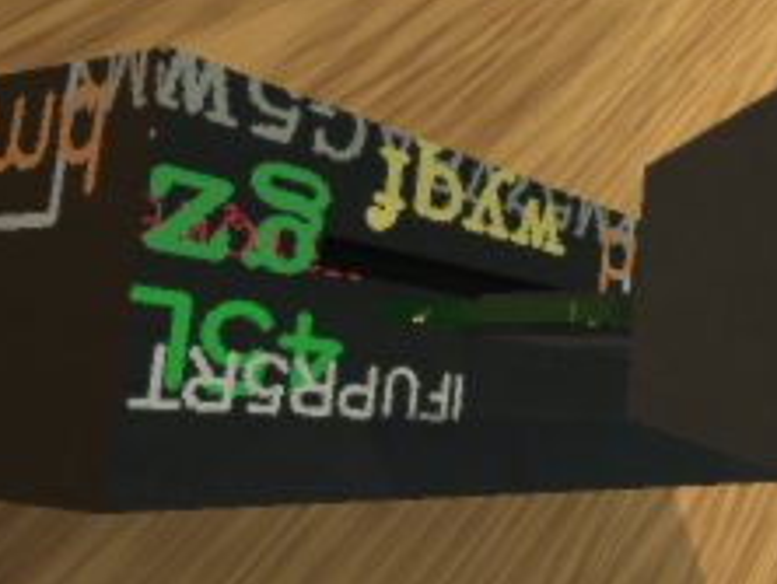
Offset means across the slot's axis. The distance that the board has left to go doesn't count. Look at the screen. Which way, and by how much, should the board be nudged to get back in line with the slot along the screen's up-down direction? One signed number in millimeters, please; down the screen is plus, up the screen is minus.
-5.3 mm
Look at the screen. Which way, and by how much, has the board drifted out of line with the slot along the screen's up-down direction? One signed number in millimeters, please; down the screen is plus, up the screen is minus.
+5.3 mm
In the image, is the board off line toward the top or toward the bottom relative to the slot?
Toward the bottom
